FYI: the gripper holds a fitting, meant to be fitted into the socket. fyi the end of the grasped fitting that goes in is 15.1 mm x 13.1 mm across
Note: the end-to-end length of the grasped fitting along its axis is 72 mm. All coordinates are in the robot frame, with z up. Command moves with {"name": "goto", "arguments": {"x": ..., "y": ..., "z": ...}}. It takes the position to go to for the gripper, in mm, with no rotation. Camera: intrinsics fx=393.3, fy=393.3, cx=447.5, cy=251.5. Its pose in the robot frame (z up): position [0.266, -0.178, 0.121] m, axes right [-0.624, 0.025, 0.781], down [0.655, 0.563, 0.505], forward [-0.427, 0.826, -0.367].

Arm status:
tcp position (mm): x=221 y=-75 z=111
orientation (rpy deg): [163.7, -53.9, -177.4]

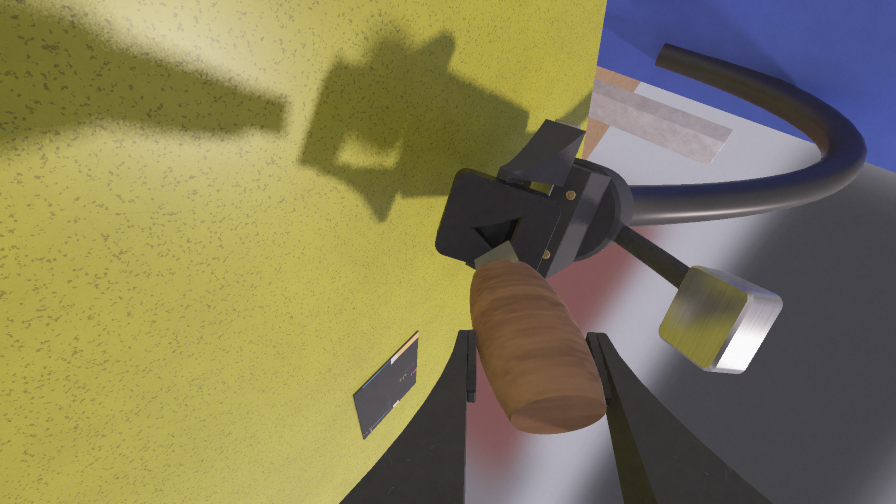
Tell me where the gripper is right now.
x=221 y=-75 z=111
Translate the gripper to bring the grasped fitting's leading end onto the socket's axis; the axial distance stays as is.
{"name": "goto", "arguments": {"x": 218, "y": -79, "z": 110}}
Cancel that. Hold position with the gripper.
{"name": "goto", "arguments": {"x": 221, "y": -75, "z": 111}}
